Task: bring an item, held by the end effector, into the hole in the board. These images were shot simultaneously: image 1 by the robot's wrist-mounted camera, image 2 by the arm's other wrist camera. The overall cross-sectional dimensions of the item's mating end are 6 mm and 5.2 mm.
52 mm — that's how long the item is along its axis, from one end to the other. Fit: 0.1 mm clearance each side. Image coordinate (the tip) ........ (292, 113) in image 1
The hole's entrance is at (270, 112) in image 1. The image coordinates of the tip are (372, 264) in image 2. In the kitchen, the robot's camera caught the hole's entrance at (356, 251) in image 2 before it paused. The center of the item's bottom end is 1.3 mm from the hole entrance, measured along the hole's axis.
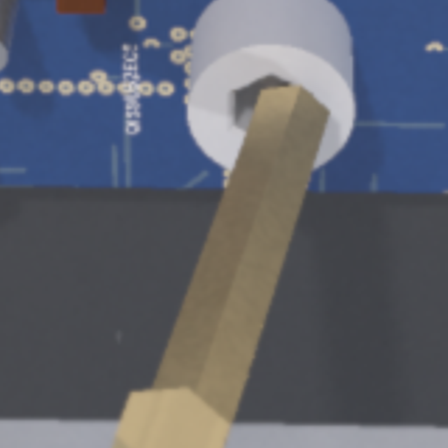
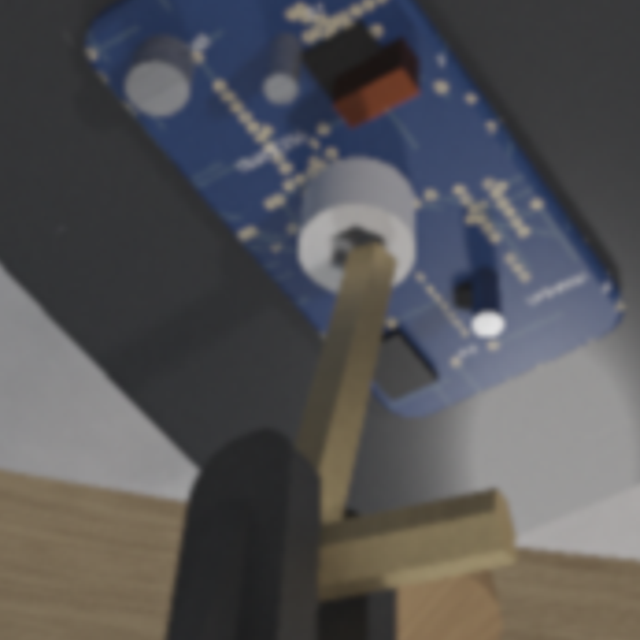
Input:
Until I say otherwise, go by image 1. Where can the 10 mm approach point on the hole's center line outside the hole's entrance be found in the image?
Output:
(269, 199)
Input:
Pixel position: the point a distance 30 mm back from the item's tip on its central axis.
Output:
(194, 399)
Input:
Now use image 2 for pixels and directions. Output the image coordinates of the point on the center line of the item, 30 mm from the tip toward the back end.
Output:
(331, 428)
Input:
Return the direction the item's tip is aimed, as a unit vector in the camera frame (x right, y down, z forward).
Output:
[0.12, -0.36, 0.93]
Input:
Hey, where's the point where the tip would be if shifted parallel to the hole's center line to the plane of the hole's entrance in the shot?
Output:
(372, 257)
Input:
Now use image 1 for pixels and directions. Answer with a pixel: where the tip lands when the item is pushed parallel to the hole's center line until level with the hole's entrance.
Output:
(292, 102)
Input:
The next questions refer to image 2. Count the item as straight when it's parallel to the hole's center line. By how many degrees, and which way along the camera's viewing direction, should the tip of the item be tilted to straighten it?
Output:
9.7° toward the camera
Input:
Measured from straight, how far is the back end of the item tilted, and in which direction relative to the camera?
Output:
9.7°, toward the camera
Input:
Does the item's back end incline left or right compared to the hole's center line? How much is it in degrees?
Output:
left, 6.1°
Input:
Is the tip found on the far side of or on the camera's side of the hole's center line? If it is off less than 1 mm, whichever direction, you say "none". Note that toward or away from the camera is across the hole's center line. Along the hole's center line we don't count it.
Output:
none
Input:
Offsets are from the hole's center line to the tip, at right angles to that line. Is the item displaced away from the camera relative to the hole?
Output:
Yes
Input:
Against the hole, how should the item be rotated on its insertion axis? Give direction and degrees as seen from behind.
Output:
Anticlockwise 12.3°
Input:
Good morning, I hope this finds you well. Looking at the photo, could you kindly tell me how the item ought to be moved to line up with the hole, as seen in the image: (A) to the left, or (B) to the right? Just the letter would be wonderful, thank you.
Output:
A
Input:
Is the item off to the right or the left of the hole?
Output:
It's off to the right.
